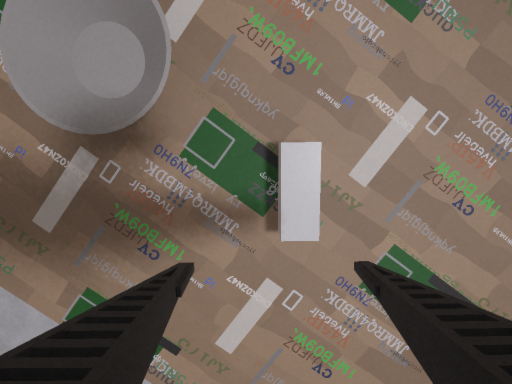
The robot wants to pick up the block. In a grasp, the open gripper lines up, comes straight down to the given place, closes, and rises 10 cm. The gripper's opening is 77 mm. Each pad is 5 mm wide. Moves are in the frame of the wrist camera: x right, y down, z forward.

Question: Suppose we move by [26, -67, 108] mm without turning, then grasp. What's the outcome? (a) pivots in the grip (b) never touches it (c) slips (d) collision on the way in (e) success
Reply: e

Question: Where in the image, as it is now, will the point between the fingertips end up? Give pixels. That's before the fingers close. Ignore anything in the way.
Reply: [298, 154]
